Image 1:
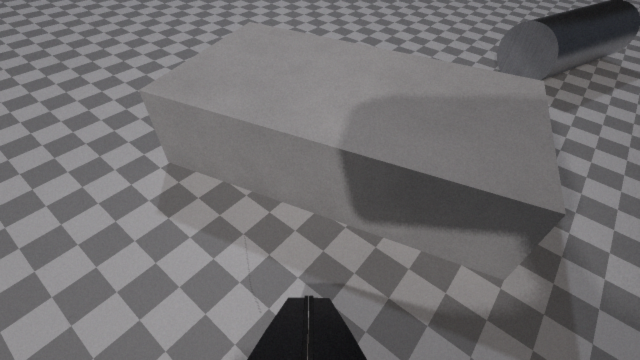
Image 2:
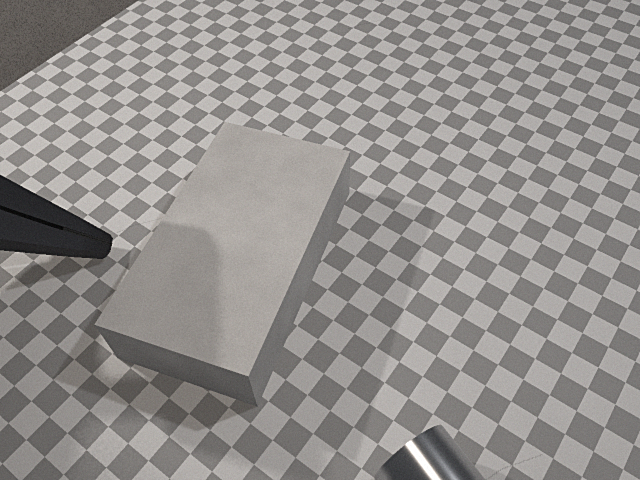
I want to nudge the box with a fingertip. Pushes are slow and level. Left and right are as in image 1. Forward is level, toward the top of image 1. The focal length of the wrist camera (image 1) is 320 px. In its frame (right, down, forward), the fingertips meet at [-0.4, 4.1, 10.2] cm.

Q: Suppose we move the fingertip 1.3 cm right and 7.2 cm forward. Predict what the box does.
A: It slides along with almost no turn.
